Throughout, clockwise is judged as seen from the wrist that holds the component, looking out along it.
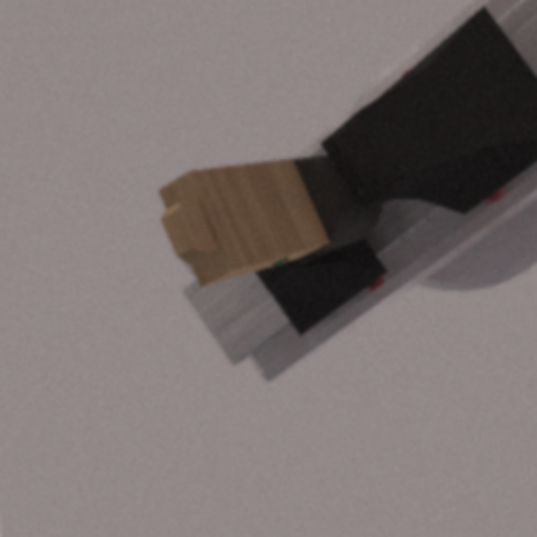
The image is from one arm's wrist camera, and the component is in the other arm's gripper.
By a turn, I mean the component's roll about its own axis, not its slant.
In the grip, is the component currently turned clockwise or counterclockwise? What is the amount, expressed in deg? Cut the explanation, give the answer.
counterclockwise, 11°

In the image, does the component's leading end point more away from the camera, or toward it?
toward
